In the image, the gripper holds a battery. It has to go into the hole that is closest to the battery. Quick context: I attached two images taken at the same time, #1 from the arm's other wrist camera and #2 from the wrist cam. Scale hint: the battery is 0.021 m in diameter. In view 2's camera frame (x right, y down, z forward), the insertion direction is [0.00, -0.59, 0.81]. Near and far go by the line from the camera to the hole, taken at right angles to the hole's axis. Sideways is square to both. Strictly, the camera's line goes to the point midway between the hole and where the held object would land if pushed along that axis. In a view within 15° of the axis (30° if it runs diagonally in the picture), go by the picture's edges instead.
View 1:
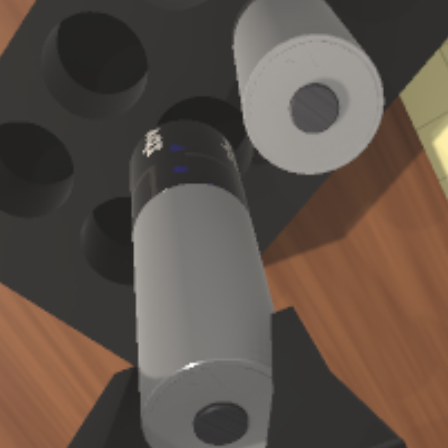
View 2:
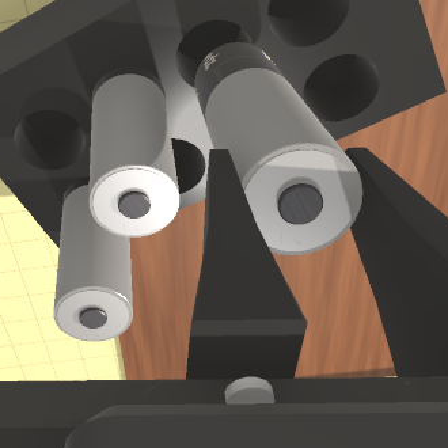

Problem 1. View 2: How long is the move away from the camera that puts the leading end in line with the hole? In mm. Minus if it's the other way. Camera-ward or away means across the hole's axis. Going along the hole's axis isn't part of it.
-3
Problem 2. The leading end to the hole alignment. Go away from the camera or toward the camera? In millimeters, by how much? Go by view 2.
3 mm toward
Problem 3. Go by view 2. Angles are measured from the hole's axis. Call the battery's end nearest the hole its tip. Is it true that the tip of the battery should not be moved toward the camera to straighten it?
No
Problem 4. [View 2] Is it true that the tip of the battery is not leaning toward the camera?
Yes
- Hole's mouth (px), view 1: (202, 147)
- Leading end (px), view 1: (183, 168)
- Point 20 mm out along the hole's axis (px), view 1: (202, 179)
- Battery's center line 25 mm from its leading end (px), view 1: (193, 236)
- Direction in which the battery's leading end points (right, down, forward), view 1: [-0.10, -0.60, 0.79]
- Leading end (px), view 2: (234, 81)
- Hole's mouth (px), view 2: (214, 56)
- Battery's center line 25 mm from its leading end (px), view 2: (251, 113)
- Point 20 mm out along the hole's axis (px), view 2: (225, 90)
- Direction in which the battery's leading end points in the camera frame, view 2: [0.02, -0.44, 0.90]
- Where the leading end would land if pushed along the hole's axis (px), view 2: (227, 61)
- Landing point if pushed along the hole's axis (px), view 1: (184, 148)
